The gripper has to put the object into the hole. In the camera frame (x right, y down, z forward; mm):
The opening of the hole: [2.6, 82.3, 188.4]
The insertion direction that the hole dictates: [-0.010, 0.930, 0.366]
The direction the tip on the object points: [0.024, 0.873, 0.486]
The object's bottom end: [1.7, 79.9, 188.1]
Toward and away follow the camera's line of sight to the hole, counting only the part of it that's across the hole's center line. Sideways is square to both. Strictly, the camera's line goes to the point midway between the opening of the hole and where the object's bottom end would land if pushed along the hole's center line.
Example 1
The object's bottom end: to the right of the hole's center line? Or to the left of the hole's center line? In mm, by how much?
1.0 mm left
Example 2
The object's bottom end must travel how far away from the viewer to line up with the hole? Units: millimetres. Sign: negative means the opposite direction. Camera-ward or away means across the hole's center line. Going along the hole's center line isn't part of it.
-0.6
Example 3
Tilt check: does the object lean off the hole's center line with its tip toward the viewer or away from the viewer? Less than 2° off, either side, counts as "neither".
Away
